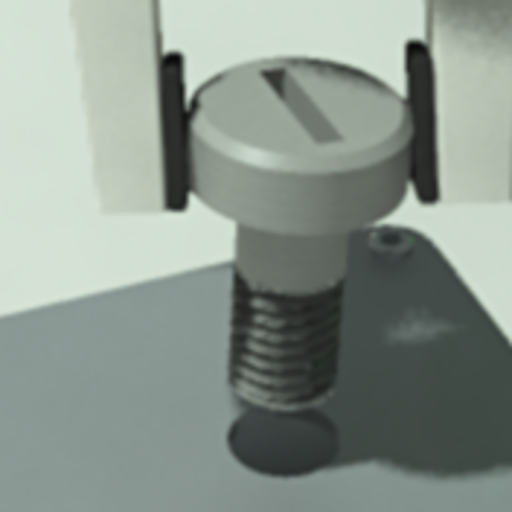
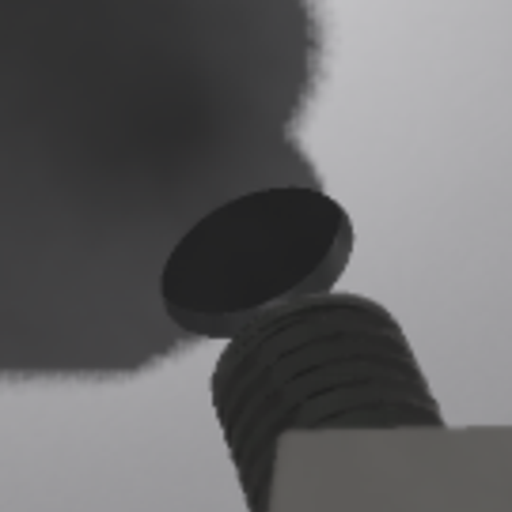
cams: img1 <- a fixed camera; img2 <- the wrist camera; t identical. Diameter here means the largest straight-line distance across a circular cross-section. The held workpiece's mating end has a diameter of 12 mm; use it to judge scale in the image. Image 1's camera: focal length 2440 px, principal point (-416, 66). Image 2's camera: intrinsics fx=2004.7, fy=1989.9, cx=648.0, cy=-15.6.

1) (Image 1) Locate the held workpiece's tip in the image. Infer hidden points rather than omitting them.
(281, 379)

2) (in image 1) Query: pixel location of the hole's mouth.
(283, 439)

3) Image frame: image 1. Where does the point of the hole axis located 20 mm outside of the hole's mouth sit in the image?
(278, 302)

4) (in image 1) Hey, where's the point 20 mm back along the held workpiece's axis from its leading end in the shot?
(291, 228)

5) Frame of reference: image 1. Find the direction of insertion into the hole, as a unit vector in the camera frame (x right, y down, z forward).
[0.18, 0.83, 0.54]

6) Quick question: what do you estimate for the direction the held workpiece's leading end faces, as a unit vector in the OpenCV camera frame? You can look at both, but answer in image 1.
[0.08, 0.87, 0.49]

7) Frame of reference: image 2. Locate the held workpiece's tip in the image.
(308, 364)

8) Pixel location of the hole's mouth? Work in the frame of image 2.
(259, 264)

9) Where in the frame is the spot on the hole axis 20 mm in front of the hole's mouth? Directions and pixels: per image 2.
(380, 504)

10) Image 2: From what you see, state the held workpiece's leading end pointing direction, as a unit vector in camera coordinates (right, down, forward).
[-0.39, -0.52, 0.76]

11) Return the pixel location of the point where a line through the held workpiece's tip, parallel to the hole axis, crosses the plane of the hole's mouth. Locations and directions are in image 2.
(258, 265)

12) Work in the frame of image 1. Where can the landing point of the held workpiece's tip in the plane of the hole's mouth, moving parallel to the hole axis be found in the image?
(283, 438)

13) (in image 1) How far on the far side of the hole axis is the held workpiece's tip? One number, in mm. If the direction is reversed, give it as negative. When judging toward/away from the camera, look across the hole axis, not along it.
0.1

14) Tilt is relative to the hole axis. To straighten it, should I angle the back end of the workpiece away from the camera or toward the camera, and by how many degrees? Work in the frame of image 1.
Toward the camera, 5 degrees

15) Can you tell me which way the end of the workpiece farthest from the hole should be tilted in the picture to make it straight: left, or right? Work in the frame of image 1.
Left

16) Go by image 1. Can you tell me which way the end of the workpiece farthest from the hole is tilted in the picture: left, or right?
Right

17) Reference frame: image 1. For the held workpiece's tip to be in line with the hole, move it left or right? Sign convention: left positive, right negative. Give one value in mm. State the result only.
0.0

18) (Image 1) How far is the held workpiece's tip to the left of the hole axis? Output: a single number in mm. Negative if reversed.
0.0
